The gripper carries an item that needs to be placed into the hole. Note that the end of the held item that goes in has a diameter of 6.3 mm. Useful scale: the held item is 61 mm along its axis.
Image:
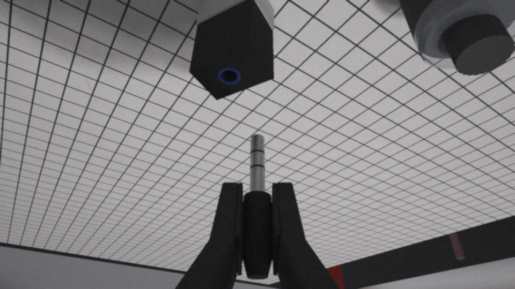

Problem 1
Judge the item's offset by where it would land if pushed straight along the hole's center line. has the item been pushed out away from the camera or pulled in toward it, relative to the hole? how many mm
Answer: pushed out away from the camera, 24.2 mm

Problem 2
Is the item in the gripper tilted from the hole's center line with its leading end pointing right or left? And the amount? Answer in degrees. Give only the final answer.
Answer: Left, 1°
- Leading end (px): (257, 136)
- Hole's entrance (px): (229, 76)
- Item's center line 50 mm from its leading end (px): (257, 245)
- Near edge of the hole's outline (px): (229, 70)
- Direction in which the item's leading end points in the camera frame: [0.00, -0.83, 0.56]
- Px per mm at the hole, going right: 2.4
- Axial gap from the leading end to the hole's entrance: 13.2 mm
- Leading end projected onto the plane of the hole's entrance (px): (257, 114)
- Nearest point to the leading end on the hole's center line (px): (227, 100)
